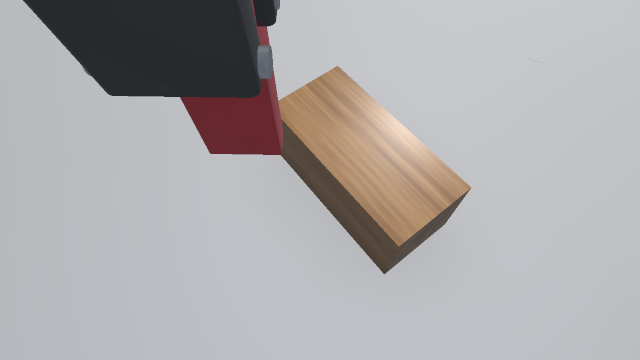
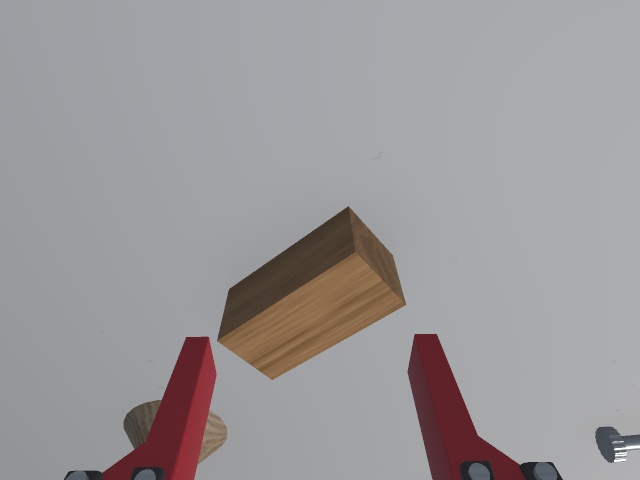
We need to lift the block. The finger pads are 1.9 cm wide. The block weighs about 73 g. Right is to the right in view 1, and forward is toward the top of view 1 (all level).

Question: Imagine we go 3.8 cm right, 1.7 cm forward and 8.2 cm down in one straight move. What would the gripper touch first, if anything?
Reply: The block
